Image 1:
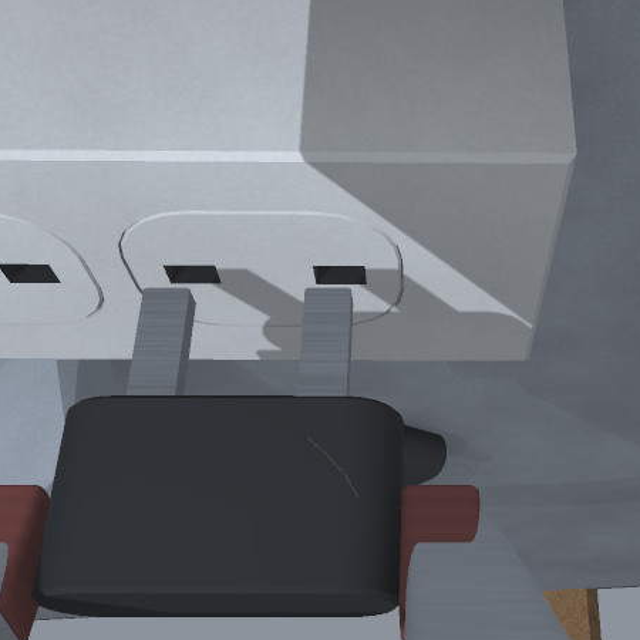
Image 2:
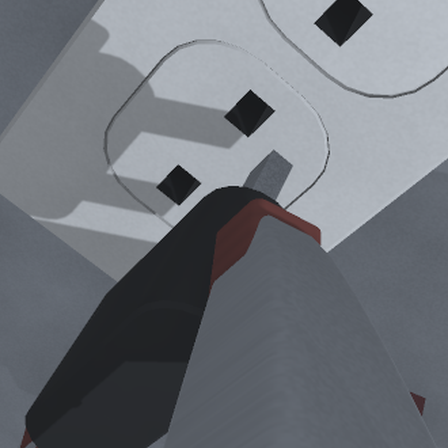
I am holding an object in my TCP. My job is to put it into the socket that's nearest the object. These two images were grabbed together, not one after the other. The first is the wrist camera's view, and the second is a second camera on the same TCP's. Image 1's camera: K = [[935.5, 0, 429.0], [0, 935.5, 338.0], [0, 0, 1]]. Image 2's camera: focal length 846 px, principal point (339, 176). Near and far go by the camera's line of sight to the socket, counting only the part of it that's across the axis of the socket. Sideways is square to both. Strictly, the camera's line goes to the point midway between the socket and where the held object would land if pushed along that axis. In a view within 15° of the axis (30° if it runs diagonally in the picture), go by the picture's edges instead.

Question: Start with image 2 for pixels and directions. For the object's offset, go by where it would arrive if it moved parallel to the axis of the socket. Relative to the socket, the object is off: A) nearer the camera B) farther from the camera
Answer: B
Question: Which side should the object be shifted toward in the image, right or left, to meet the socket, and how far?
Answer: Left, 8 mm
